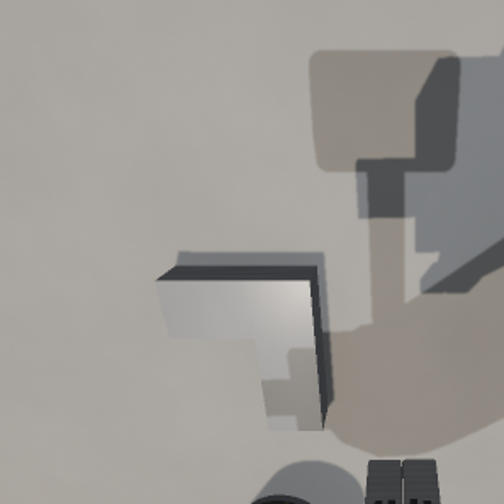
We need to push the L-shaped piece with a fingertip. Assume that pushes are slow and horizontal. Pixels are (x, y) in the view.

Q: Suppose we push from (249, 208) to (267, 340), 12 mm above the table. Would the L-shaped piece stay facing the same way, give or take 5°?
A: Yes.
